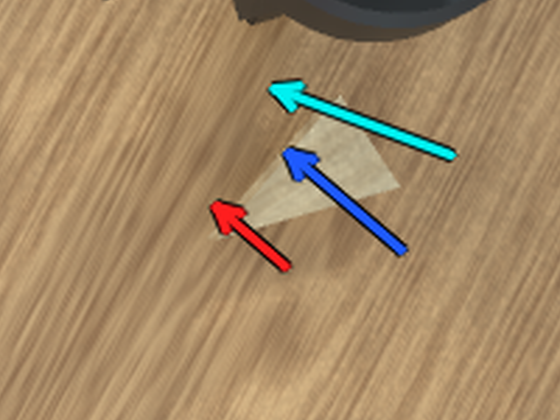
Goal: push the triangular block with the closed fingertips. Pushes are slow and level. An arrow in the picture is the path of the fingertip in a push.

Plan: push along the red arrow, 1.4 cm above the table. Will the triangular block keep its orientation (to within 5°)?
No.
